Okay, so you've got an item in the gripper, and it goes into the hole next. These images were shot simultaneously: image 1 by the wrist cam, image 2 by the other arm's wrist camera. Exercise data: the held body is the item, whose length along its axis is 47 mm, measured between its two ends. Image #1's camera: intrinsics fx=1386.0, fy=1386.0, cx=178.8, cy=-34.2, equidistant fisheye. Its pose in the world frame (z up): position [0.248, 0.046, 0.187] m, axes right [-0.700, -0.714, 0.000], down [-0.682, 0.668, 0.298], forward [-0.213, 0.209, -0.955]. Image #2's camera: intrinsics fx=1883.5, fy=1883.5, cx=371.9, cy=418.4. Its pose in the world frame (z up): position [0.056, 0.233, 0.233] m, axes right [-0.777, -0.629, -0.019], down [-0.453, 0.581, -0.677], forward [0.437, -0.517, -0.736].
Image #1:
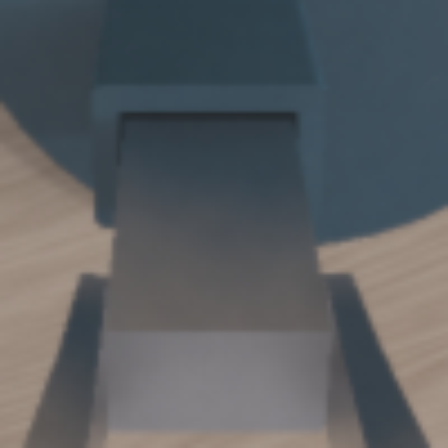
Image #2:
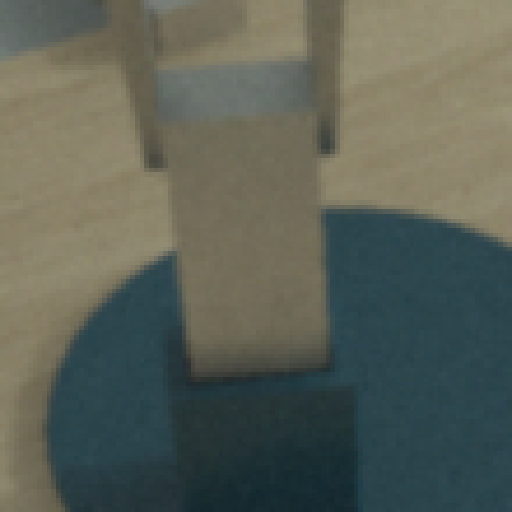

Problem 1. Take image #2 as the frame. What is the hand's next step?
It's lined up and straight, so slide it straight in.
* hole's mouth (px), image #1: (208, 158)
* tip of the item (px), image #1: (208, 160)
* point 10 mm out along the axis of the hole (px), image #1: (209, 196)
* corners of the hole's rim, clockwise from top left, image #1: (118, 111), (298, 110), (294, 204), (120, 204)
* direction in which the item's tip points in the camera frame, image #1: [0.00, -0.30, 0.95]
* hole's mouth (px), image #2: (258, 347)
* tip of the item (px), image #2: (258, 347)
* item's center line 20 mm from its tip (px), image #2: (249, 246)
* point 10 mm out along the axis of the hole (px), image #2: (254, 298)
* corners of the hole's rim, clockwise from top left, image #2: (184, 325), (326, 311), (334, 370), (188, 385)
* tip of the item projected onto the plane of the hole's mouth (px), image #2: (258, 348)
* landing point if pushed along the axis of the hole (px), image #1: (208, 159)
